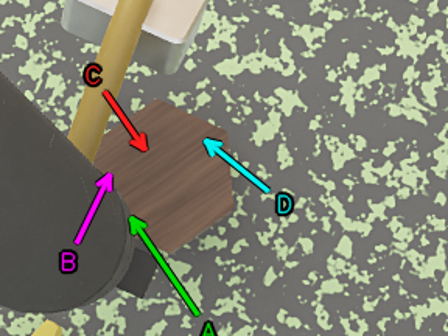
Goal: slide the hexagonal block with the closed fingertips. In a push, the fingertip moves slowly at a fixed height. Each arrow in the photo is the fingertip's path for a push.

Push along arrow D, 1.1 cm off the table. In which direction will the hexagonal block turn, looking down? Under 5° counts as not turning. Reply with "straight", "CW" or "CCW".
CCW
